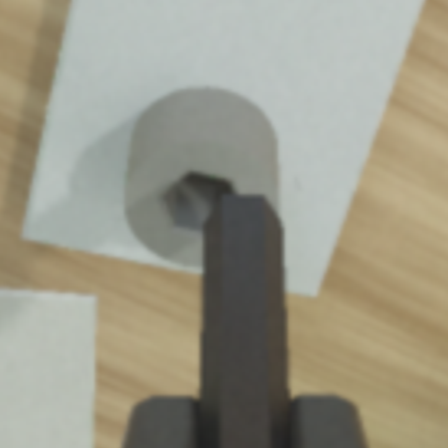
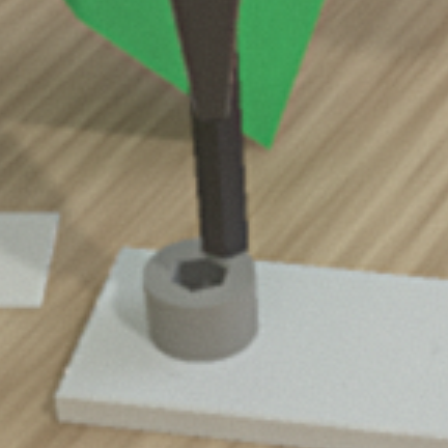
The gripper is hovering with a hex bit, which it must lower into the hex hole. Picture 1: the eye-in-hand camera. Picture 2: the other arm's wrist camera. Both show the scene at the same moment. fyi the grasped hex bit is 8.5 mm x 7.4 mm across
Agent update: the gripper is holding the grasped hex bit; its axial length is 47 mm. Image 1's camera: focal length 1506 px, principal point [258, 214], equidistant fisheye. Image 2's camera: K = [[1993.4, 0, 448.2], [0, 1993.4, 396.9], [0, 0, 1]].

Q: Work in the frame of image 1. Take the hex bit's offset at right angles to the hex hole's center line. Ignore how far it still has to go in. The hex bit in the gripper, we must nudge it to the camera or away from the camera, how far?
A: Away from the camera, 4.6 mm.

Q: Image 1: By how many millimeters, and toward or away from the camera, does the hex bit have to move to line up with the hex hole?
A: 4.6 mm away from the camera.

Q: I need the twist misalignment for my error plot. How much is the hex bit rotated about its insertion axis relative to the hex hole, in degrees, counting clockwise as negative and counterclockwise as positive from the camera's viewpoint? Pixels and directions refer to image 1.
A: 15°

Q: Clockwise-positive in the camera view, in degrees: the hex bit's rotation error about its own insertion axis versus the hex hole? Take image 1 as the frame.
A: -15°
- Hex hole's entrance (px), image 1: [201, 206]
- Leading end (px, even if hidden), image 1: [243, 219]
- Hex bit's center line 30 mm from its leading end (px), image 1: [244, 415]
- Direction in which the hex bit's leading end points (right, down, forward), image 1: [-0.01, -0.59, 0.81]
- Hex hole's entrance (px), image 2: [199, 272]
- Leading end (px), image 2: [225, 245]
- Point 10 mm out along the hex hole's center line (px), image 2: [194, 220]
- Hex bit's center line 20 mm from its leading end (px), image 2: [218, 137]
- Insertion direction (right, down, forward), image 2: [-0.01, 0.75, 0.66]
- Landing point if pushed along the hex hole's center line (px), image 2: [228, 289]
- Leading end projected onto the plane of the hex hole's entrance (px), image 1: [243, 173]

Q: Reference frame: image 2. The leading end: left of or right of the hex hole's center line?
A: Right

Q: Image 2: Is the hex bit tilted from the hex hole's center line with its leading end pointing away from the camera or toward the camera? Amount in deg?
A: 0°

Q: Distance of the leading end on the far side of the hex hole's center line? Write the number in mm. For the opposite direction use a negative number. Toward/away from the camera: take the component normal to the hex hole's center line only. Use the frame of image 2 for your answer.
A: -4.9

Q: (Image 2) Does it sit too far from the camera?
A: No.
